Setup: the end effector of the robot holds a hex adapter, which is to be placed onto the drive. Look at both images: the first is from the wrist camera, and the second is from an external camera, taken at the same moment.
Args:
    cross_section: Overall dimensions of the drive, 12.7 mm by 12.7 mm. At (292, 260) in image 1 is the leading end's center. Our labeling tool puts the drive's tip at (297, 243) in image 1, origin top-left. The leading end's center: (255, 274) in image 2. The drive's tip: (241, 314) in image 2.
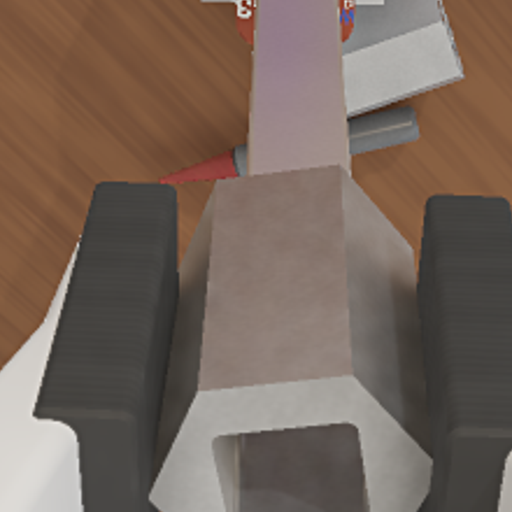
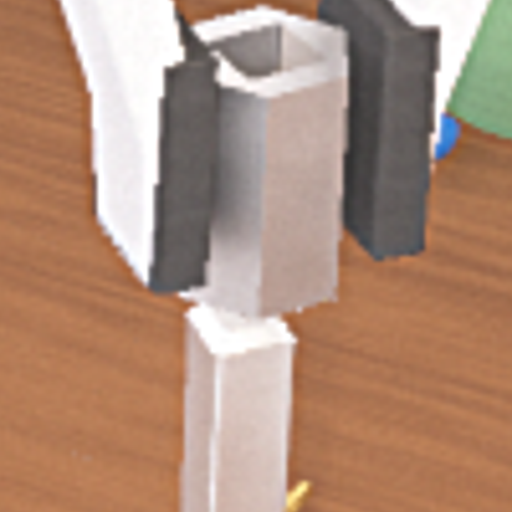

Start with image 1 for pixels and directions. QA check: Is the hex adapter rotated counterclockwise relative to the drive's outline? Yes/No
Yes
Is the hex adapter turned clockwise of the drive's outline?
No.
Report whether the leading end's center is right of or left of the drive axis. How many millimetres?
Left, 0.5 mm
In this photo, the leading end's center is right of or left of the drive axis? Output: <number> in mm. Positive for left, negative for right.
0.5
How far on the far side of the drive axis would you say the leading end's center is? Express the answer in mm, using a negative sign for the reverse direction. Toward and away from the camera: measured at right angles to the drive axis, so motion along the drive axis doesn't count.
-3.2
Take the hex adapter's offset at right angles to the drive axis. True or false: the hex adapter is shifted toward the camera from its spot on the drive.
True
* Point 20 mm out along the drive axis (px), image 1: (297, 341)
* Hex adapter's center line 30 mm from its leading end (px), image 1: (292, 431)
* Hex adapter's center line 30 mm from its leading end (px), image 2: (263, 97)
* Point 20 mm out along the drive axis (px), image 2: (246, 199)
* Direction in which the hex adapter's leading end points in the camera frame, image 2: [0.00, 0.84, 0.55]
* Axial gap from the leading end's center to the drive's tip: 8.9 mm
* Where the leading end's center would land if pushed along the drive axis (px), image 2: (253, 324)
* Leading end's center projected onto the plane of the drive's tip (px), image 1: (292, 219)
